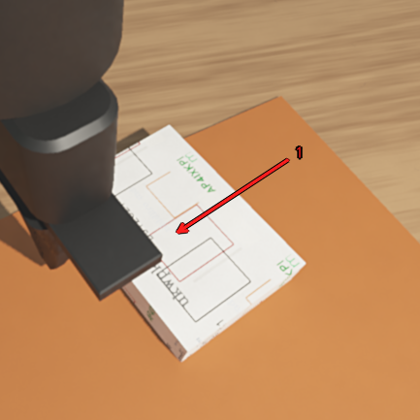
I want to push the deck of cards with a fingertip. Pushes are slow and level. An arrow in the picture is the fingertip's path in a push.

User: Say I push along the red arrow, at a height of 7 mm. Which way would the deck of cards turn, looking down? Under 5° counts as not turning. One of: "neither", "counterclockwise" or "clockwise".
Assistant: neither

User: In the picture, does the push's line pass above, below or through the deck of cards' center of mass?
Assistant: Through it

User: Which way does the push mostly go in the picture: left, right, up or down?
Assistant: left

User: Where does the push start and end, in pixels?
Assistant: From (287, 160) to (178, 231)
